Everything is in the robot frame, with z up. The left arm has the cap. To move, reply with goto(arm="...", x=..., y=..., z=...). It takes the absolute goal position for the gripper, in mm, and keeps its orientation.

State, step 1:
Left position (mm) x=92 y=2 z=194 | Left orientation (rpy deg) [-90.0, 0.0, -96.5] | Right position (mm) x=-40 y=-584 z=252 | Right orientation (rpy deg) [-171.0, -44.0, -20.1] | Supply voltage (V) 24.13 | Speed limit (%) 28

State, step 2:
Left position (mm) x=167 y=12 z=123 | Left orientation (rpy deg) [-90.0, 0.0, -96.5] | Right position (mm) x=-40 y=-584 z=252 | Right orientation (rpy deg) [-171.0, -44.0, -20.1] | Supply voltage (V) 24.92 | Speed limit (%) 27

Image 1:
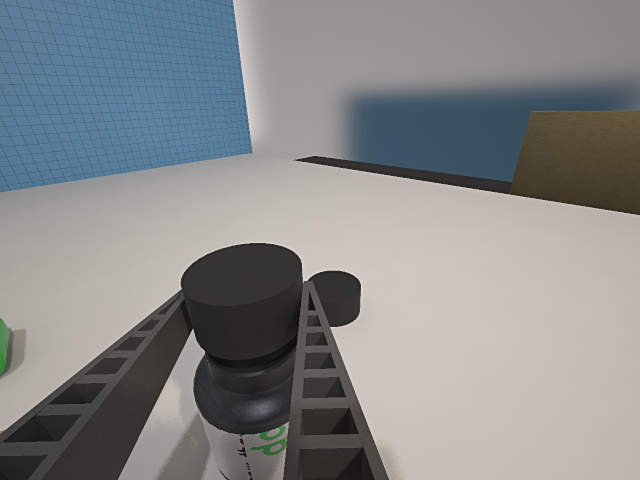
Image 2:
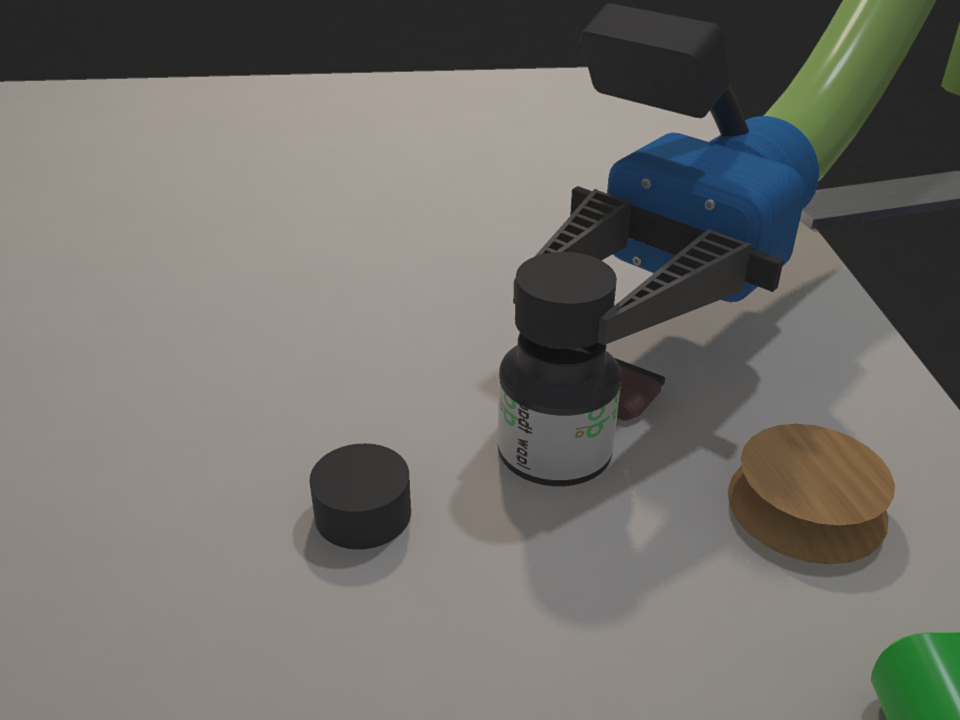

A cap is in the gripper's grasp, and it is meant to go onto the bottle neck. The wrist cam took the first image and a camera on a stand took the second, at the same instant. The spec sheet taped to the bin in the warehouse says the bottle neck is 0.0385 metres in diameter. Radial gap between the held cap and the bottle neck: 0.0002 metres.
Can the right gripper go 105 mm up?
goto(arm="right", x=-40, y=-584, z=357)
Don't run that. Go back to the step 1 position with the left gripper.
goto(arm="left", x=92, y=2, z=194)
